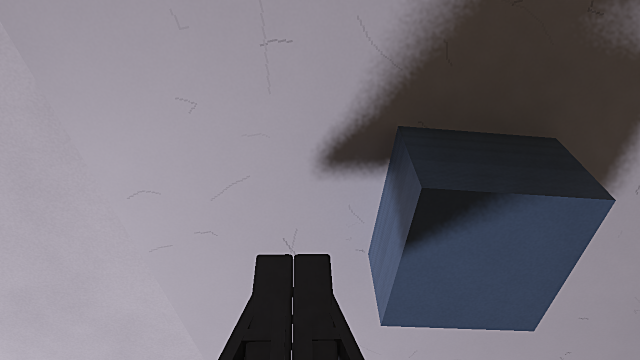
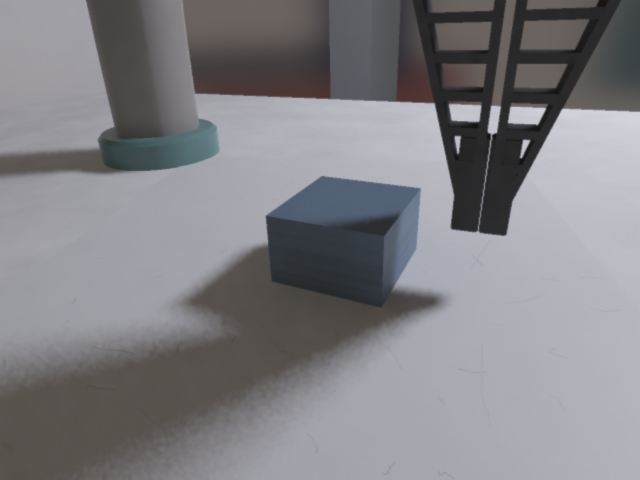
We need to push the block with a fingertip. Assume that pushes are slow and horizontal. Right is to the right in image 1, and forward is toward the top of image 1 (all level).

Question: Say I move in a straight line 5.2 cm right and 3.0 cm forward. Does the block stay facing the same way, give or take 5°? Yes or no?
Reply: No

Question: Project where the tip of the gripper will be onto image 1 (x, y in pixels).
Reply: (508, 167)

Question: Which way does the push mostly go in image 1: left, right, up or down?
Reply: right

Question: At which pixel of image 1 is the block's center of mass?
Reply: (468, 232)
